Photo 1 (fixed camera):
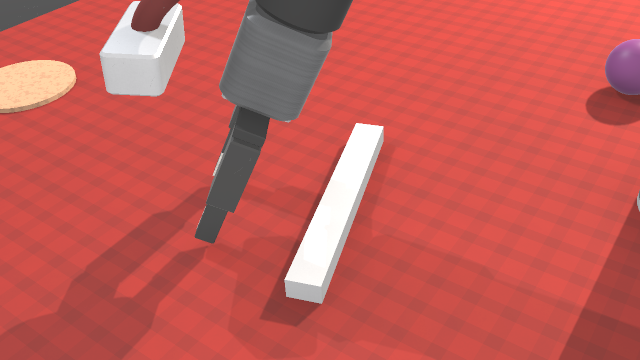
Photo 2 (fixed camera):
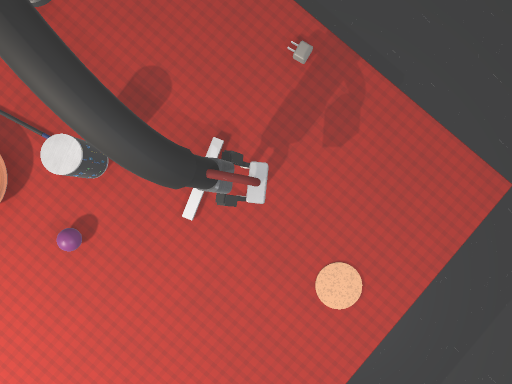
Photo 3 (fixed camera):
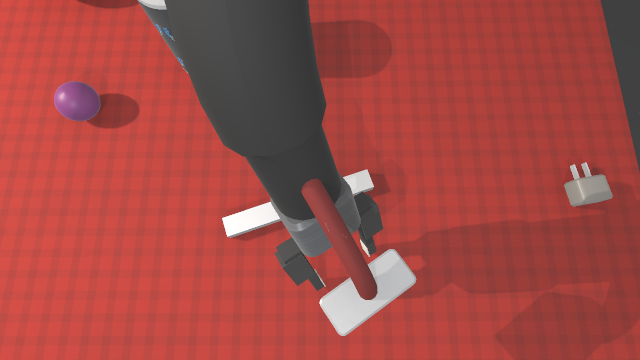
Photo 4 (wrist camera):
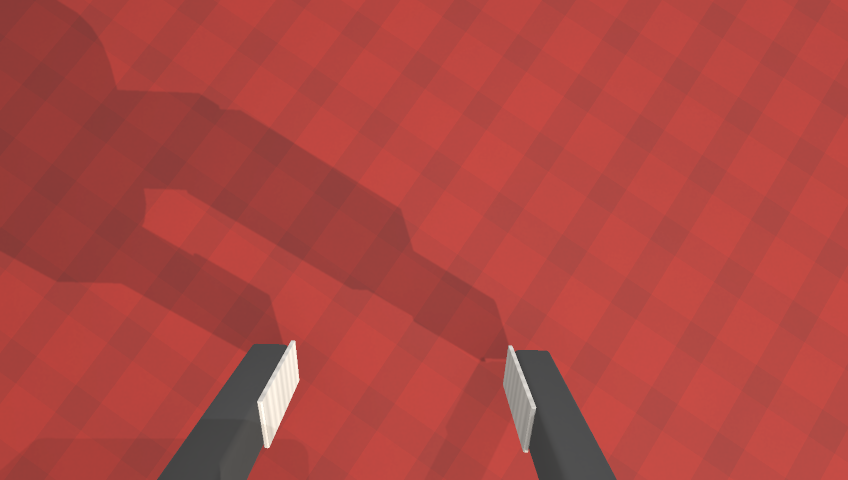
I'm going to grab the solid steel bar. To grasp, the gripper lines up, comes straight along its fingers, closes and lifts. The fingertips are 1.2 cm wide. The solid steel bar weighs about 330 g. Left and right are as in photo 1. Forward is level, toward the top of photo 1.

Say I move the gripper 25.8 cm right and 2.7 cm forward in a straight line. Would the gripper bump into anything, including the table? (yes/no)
yes
